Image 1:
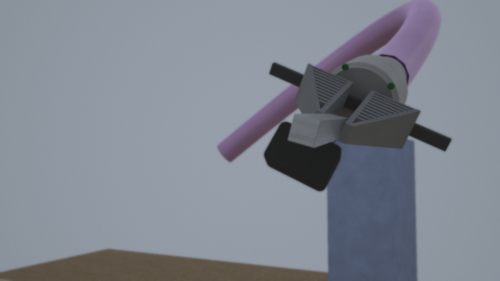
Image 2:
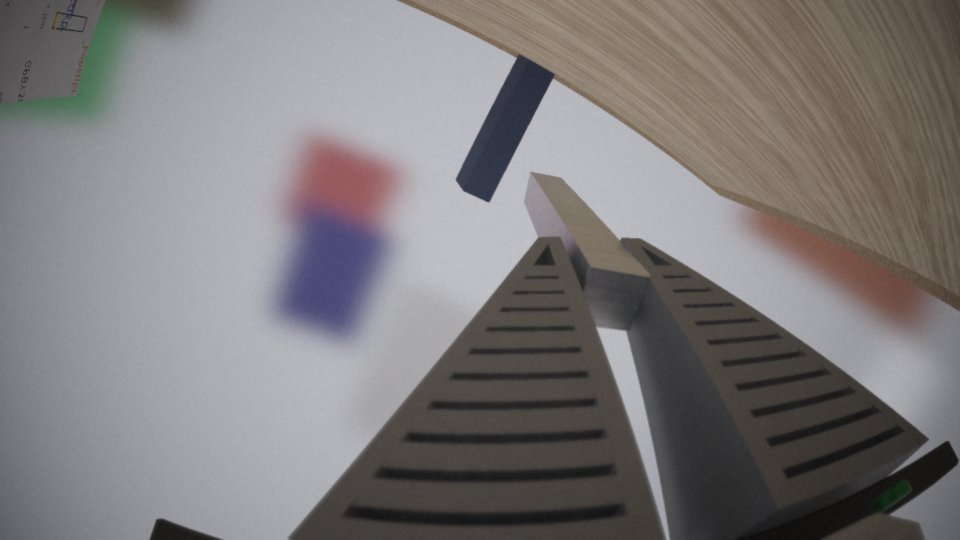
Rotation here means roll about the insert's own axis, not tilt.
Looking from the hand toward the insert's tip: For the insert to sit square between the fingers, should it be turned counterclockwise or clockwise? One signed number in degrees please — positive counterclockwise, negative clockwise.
10
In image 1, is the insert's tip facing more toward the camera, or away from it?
Toward
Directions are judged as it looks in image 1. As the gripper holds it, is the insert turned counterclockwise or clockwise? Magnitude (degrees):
10° counterclockwise
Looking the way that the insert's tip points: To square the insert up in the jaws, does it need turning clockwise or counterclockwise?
Counterclockwise
